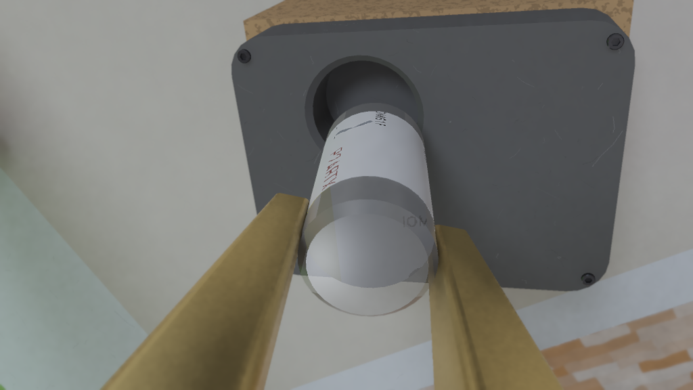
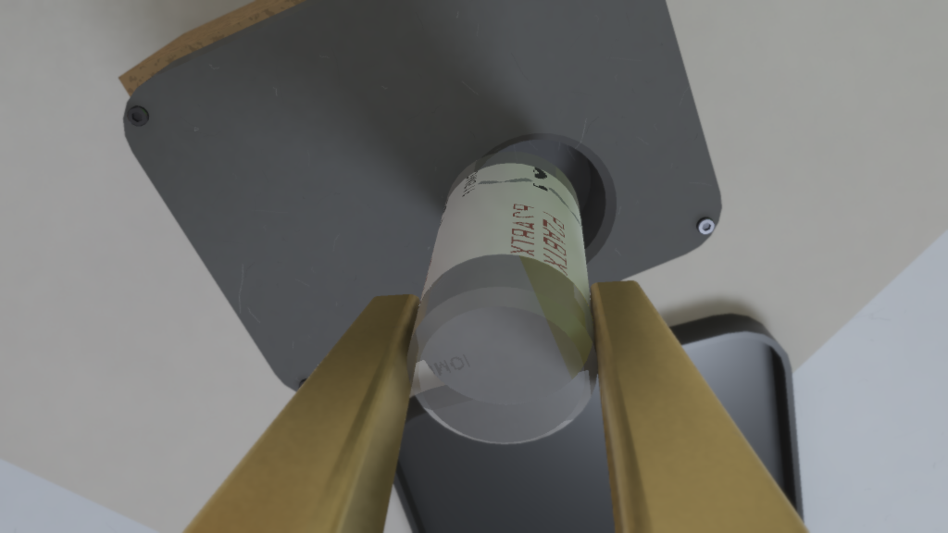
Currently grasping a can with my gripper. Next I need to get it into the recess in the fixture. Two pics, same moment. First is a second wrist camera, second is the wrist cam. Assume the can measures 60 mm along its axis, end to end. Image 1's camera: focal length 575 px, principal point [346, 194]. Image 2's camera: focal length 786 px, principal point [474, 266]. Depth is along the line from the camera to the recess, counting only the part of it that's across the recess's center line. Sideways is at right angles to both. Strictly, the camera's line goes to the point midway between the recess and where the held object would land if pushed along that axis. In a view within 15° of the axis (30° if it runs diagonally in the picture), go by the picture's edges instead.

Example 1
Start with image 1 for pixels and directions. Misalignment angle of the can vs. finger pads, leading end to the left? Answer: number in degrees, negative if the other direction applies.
0

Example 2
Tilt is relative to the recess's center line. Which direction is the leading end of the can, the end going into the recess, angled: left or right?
left

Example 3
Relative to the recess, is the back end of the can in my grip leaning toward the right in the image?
Yes

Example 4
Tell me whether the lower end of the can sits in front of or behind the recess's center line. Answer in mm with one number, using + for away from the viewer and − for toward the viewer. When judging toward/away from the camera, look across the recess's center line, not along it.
2.8

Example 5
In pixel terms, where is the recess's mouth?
[362, 116]

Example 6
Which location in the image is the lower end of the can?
[374, 147]

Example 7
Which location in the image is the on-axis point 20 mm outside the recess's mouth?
[347, 140]

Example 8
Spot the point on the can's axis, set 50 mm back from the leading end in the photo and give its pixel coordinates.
[368, 240]

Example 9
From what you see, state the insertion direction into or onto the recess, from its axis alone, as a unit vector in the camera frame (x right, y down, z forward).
[0.23, -0.45, 0.86]

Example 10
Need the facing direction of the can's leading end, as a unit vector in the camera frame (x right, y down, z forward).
[0.07, -0.47, 0.88]

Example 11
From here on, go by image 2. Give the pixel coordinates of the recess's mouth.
[537, 211]

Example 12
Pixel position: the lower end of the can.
[512, 211]

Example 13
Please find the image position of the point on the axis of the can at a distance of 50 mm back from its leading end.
[503, 340]

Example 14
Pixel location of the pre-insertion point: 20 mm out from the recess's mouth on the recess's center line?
[552, 247]

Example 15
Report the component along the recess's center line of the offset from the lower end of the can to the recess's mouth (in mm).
9.1 mm

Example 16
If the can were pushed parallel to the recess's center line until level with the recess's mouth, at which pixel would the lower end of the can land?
[506, 196]

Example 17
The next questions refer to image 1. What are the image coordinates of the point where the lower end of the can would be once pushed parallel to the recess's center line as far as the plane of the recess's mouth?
[380, 135]
